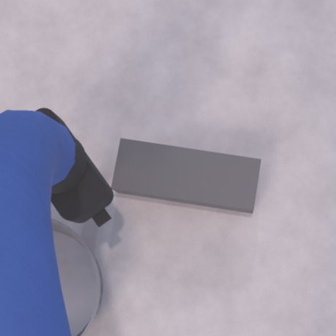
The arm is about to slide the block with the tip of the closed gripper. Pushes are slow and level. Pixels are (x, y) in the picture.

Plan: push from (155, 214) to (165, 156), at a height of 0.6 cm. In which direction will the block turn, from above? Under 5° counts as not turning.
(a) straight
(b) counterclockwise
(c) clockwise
c
